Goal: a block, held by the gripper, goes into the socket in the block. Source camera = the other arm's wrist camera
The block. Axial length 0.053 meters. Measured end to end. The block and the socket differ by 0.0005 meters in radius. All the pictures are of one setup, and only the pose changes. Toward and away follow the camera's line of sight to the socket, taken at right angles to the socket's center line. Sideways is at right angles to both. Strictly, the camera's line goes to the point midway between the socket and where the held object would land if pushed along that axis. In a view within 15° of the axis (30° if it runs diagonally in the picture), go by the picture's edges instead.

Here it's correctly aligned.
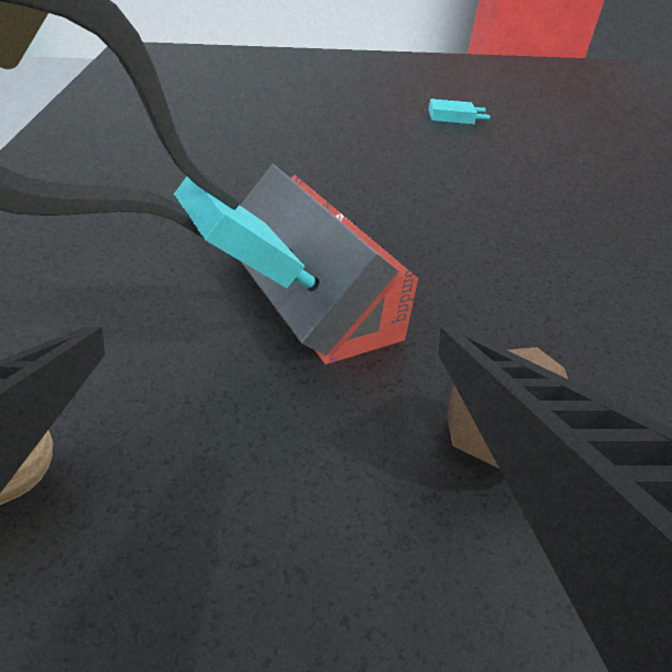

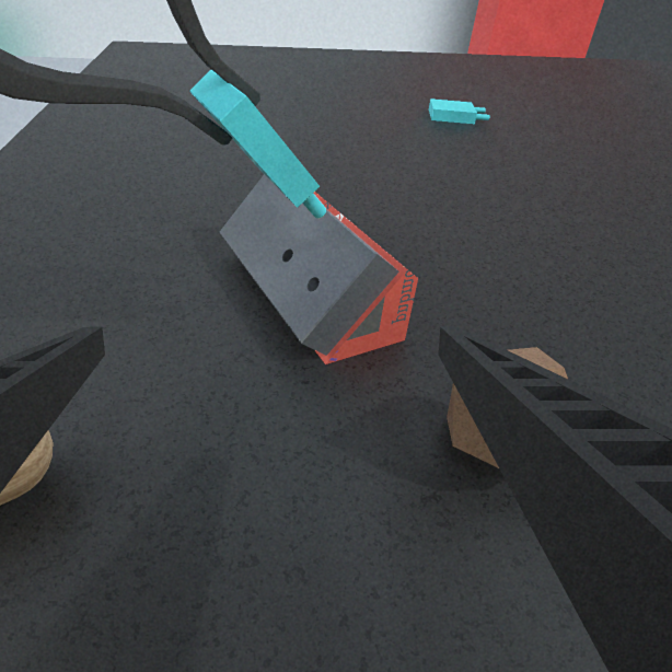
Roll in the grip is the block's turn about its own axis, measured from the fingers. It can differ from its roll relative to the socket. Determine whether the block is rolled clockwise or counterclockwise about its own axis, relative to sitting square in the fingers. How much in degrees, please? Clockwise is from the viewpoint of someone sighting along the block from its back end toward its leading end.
0°
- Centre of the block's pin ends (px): (307, 200)
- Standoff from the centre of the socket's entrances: 18.5 mm

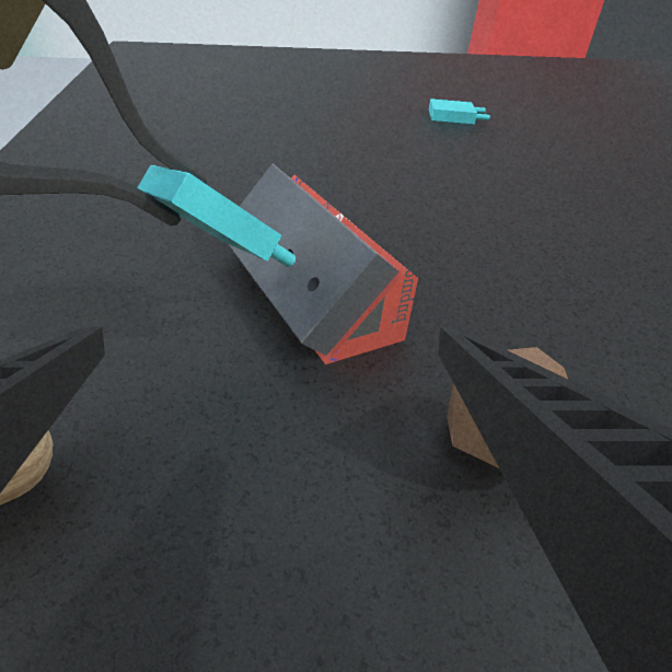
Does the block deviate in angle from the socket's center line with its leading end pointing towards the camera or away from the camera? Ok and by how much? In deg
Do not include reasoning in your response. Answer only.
Towards, 5°
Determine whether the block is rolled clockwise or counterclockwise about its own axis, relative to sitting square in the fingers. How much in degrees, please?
Counterclockwise, 16°
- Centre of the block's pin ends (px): (275, 254)
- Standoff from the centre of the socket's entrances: 14.5 mm

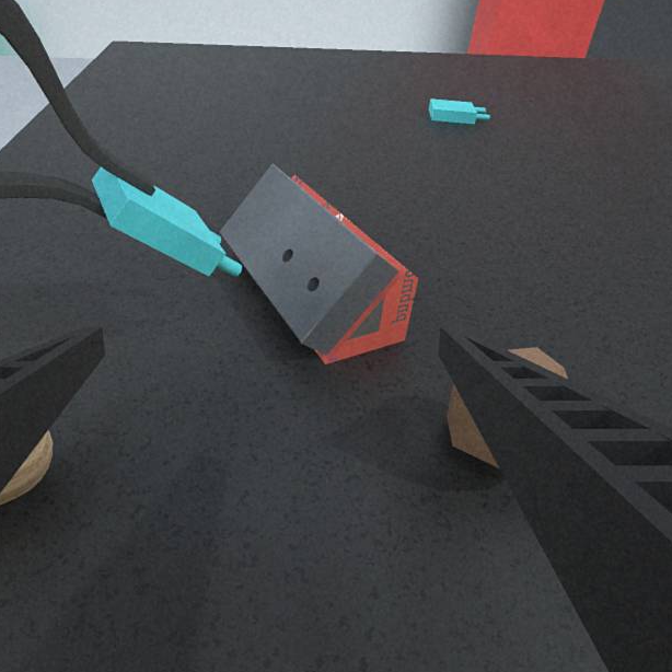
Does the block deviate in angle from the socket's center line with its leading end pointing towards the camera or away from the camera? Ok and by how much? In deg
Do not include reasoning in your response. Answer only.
0°
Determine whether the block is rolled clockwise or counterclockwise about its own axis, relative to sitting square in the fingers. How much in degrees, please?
0°
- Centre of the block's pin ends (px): (227, 256)
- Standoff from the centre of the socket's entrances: 24.4 mm

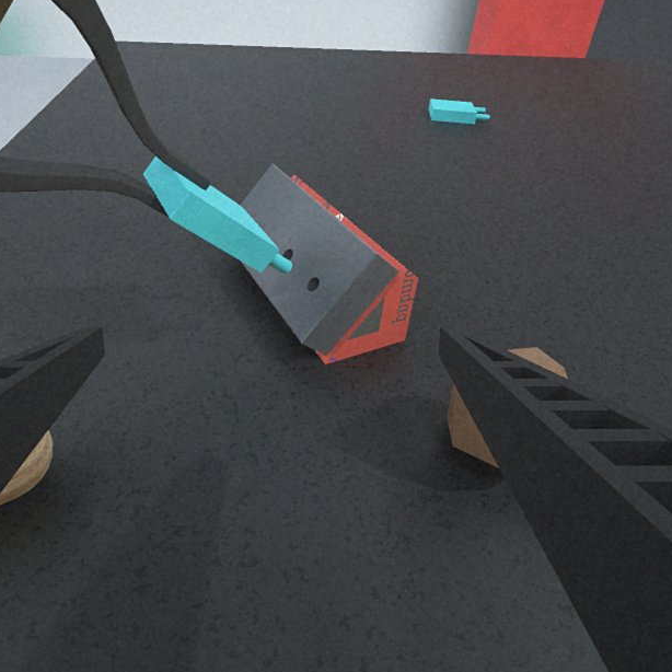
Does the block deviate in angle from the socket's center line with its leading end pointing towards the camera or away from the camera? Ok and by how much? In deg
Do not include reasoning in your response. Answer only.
0°
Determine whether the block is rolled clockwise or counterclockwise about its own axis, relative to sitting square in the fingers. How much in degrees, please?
0°
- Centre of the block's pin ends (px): (275, 253)
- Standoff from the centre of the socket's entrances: 15.0 mm

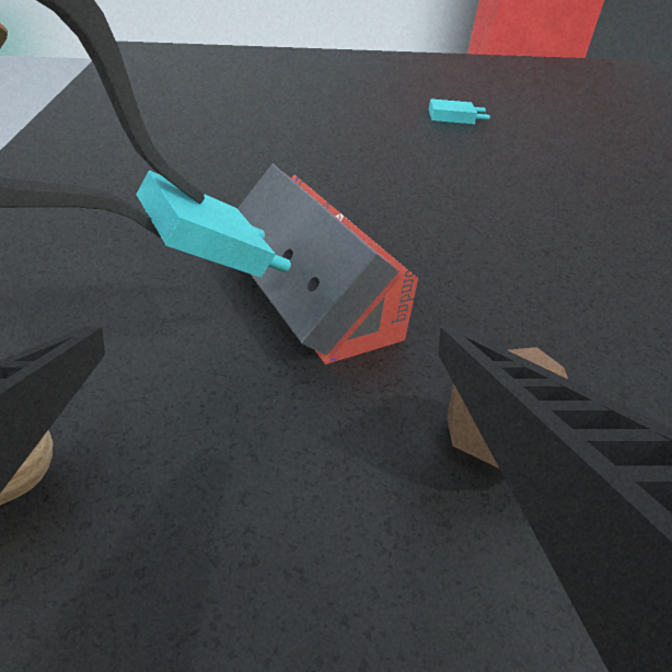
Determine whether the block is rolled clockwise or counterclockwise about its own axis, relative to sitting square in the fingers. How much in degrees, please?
Clockwise, 11°
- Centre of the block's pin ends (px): (273, 250)
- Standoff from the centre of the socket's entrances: 11.8 mm

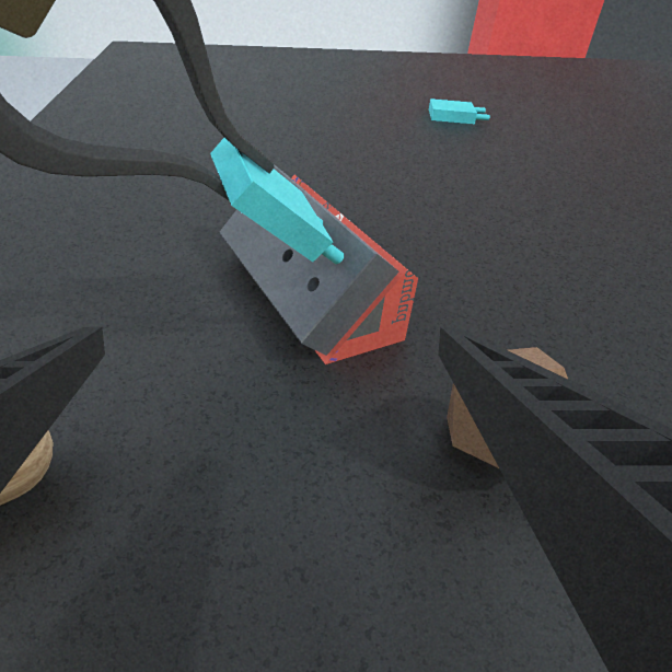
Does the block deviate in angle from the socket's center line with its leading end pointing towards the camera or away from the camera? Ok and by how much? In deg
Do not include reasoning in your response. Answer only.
Towards, 3°
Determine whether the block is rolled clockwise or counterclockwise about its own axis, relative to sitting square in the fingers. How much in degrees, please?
Clockwise, 9°
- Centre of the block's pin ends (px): (328, 241)
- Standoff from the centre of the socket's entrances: 0.9 mm

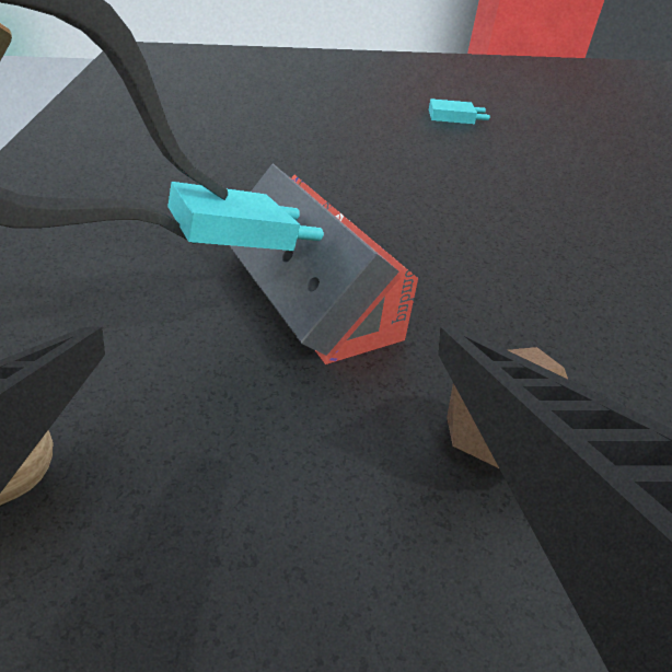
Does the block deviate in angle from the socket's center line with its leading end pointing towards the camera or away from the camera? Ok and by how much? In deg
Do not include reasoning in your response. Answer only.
Towards, 9°
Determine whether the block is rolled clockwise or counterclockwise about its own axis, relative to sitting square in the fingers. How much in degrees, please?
Clockwise, 8°
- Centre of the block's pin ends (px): (308, 224)
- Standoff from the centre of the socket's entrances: 5.0 mm
